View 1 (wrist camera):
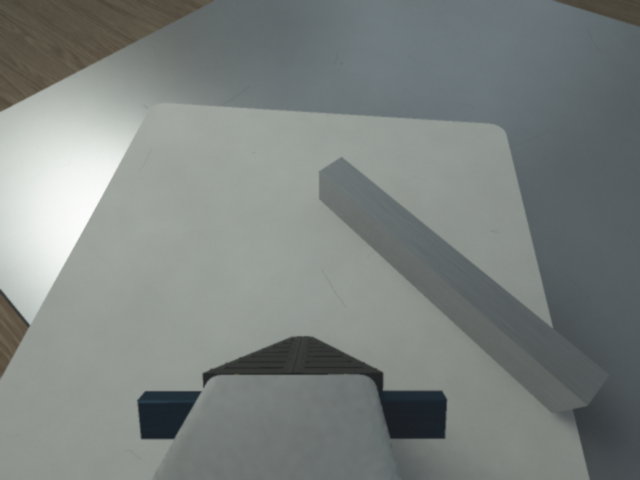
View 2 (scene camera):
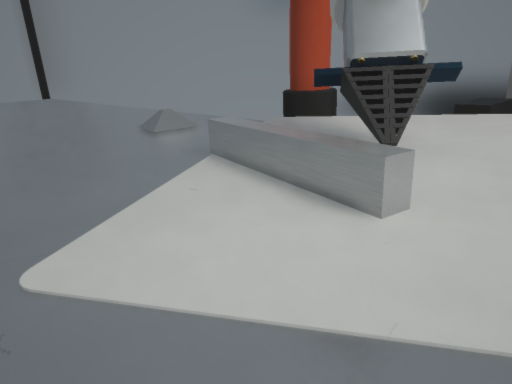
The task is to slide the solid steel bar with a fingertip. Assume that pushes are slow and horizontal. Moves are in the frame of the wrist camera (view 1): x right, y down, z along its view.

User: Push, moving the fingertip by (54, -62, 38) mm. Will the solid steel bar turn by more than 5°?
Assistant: Yes.
